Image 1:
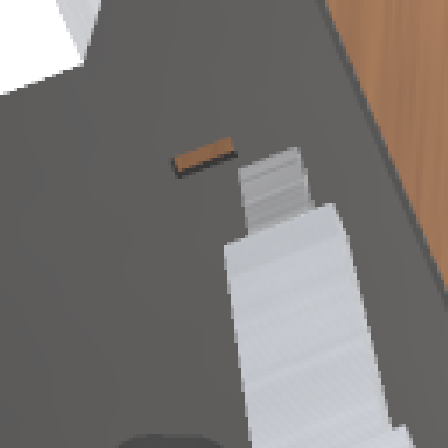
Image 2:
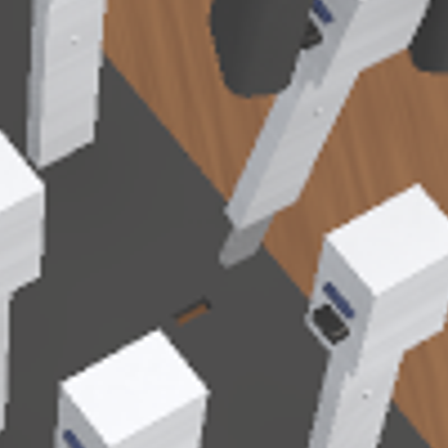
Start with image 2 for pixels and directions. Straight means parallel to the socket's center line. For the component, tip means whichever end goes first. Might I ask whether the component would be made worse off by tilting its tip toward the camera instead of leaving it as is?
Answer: No
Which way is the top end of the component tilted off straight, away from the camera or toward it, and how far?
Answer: Toward the camera, 3 degrees
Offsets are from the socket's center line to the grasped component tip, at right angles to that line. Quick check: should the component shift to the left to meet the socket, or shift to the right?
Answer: It should shift to the left.
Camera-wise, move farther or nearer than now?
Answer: Nearer
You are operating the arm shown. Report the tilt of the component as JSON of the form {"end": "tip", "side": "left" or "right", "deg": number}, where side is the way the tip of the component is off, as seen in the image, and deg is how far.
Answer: {"end": "tip", "side": "left", "deg": 8}
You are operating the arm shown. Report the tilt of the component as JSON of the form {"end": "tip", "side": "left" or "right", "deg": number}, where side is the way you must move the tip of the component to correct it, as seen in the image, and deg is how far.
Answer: {"end": "tip", "side": "right", "deg": 8}
